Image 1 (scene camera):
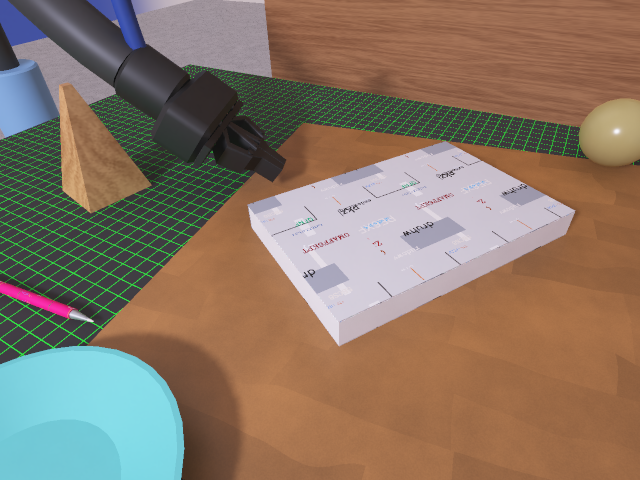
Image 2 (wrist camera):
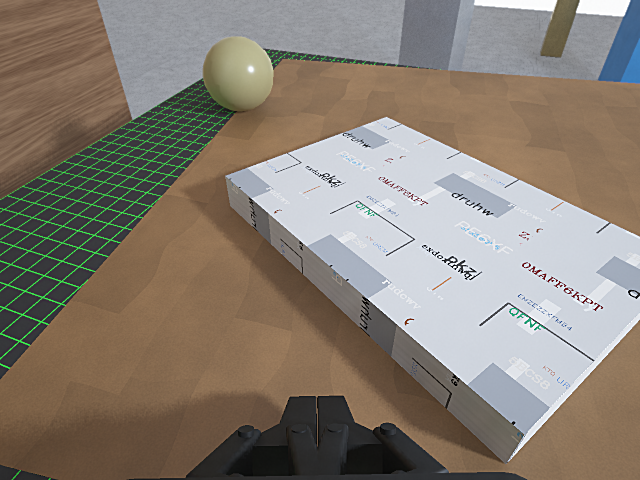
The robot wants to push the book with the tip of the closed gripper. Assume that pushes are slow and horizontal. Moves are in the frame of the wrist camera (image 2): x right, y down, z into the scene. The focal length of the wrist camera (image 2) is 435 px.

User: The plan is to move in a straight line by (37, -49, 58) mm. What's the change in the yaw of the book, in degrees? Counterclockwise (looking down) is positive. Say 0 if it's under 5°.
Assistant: 0

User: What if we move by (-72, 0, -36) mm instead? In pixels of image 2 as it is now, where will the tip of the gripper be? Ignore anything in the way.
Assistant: (52, 473)

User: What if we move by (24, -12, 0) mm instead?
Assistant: (383, 386)
